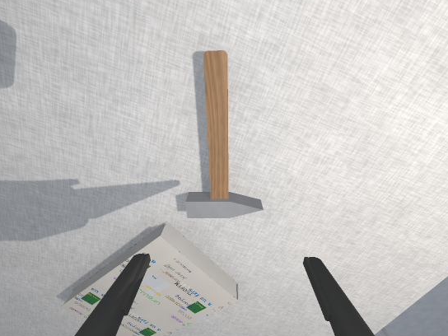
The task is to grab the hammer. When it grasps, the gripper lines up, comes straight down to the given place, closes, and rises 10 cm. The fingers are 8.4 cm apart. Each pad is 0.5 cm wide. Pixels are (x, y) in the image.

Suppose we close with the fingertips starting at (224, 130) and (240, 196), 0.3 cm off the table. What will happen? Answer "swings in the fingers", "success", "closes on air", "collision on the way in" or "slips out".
collision on the way in
